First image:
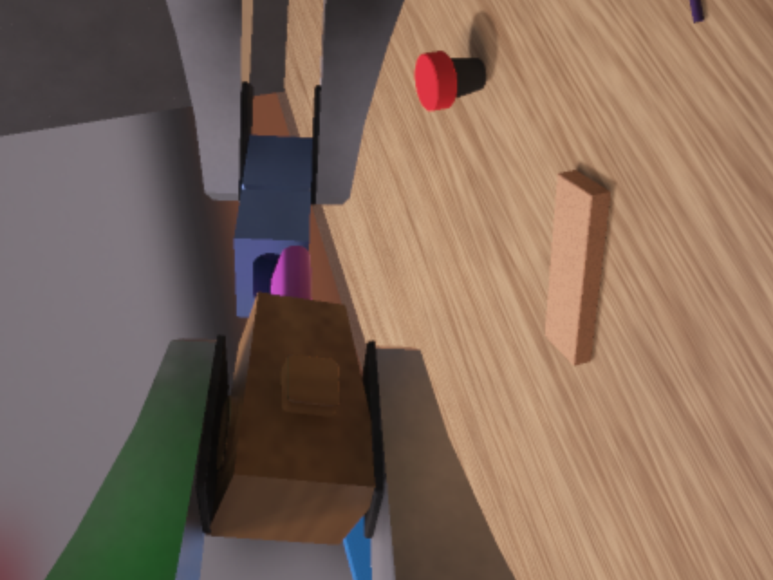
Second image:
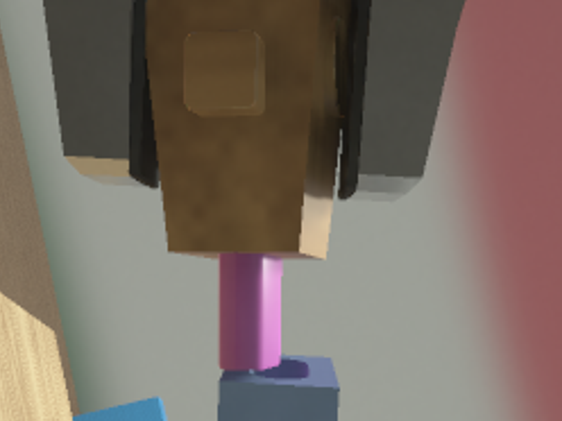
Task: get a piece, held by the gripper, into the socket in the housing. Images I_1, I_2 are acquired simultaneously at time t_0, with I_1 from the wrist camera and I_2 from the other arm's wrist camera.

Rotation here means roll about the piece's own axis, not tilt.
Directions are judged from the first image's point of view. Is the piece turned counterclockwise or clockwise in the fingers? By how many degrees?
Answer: clockwise, 13 degrees
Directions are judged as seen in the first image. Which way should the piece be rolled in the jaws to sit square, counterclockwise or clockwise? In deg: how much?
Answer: counterclockwise, 13 degrees
